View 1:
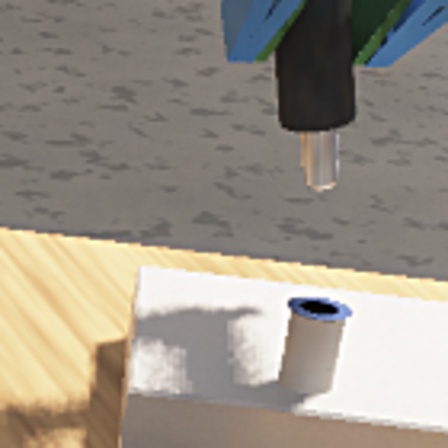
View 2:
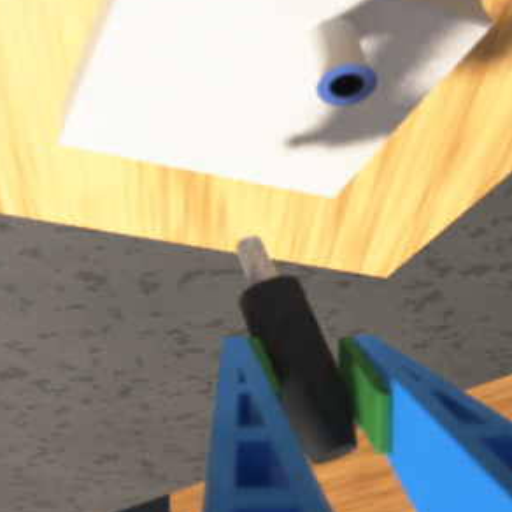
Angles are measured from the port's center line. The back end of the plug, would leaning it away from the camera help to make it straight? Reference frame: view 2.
No

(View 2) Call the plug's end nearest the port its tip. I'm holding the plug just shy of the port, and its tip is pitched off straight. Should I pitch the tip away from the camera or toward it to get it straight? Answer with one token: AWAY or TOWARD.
AWAY

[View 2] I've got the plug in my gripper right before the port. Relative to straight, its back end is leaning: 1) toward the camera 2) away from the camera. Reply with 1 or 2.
2

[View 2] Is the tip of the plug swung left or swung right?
It's swung left.

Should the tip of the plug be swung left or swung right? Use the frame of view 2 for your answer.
It should be swung right.

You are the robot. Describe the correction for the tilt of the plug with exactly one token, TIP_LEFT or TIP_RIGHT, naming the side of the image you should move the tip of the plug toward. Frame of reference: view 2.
TIP_RIGHT

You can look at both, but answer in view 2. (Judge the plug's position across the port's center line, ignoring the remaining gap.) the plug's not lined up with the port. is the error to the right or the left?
to the left

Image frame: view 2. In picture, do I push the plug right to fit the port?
Yes

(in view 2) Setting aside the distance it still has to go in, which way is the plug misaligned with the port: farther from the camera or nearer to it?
Farther
